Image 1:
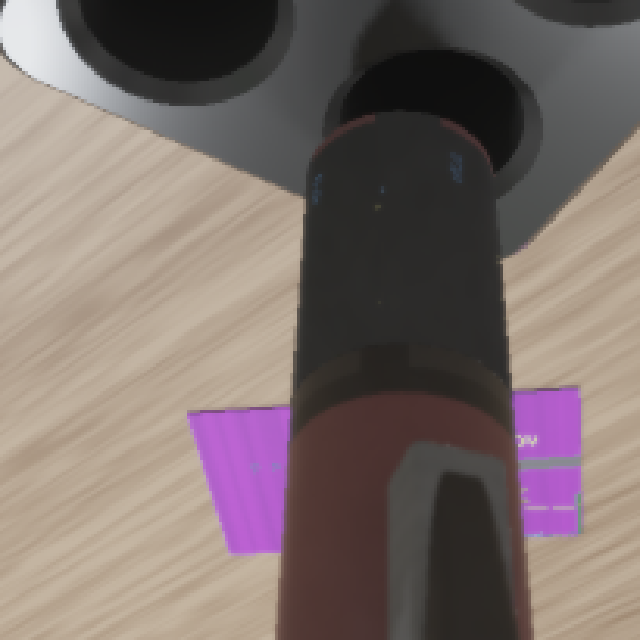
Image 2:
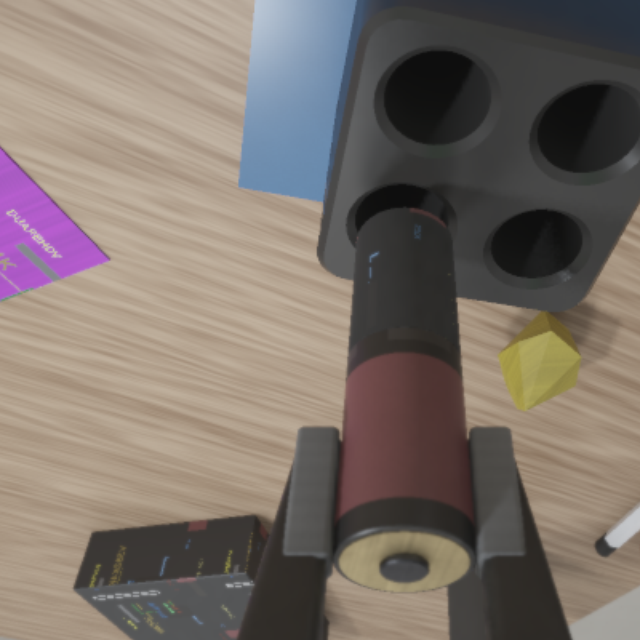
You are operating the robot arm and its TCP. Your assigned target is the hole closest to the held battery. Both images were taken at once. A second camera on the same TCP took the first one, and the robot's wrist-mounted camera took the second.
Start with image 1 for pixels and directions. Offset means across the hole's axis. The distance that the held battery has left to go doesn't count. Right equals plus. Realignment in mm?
3.8 mm

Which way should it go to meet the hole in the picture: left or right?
Right

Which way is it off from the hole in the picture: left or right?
Left

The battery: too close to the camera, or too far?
Too close

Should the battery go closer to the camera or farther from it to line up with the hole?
Farther

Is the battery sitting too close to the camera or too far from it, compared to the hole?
Too close
